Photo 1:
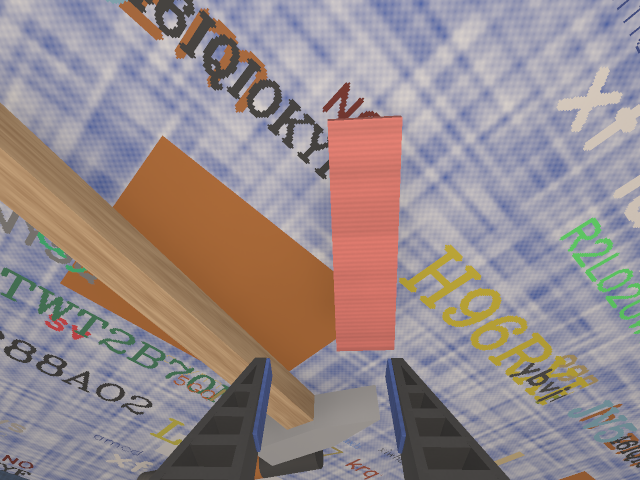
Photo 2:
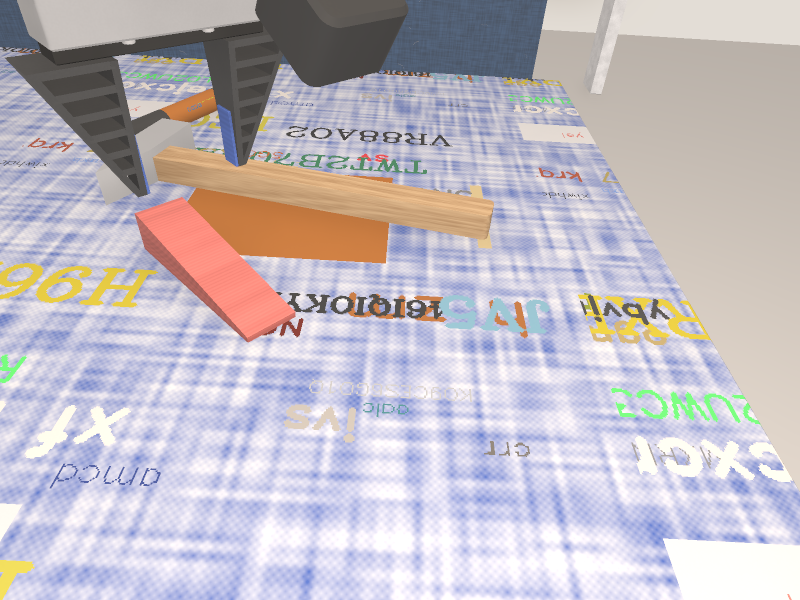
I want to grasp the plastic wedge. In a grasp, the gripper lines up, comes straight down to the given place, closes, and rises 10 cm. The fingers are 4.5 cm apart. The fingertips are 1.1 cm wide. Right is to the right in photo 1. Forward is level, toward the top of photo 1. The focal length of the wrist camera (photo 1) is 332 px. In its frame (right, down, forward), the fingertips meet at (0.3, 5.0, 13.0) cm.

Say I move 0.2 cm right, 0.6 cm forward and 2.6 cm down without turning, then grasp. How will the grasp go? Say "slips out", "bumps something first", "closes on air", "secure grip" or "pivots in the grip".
bumps something first

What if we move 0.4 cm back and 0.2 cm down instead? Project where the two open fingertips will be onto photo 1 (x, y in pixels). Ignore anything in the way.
(272, 370) and (384, 370)

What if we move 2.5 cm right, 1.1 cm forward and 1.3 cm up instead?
(335, 379) and (468, 380)

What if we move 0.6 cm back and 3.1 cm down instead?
(281, 320) and (374, 320)

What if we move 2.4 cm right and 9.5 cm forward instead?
(339, 113) and (527, 111)

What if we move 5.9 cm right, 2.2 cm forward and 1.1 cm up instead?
(441, 354) and (580, 354)

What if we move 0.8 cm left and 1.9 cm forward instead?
(245, 333) and (369, 333)

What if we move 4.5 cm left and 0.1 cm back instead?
(158, 366) and (270, 367)
